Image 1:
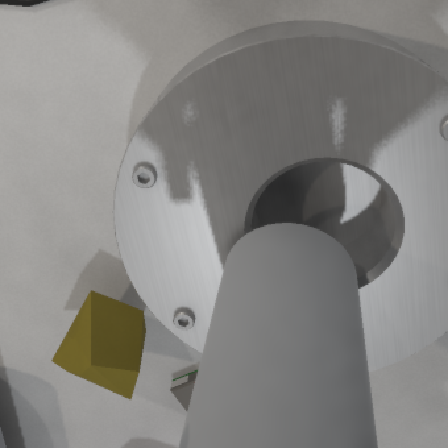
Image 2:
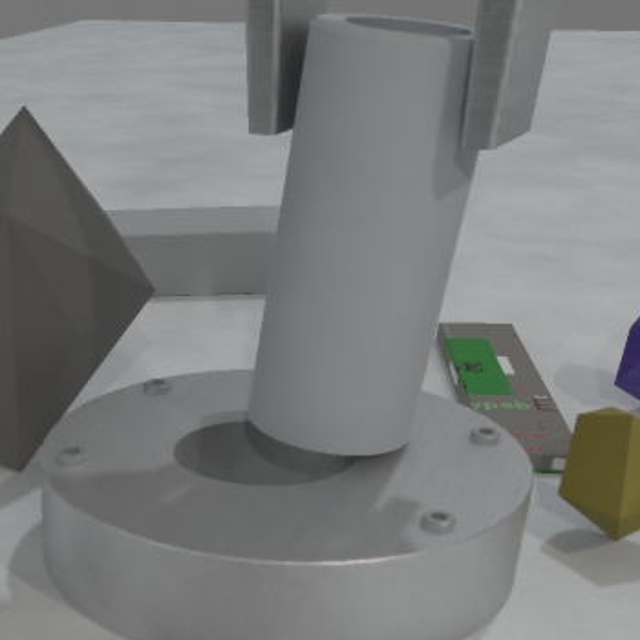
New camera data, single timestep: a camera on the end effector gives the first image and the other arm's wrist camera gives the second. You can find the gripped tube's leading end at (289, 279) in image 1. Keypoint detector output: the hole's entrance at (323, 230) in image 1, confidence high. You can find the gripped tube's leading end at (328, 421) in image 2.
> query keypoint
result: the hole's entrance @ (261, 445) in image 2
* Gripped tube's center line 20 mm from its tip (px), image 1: (286, 330)
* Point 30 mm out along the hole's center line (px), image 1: (337, 300)
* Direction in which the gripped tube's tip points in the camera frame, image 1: [0.14, -0.38, 0.91]
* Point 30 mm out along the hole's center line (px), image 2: (270, 317)
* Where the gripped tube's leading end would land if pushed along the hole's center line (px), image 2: (327, 434)
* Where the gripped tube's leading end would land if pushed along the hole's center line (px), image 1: (288, 272)
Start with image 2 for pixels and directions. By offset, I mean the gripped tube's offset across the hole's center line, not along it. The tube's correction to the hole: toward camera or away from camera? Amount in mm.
Toward camera, 8.7 mm.
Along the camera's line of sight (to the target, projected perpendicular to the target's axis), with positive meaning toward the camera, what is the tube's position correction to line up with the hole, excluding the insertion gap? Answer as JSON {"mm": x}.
{"mm": 8.7}
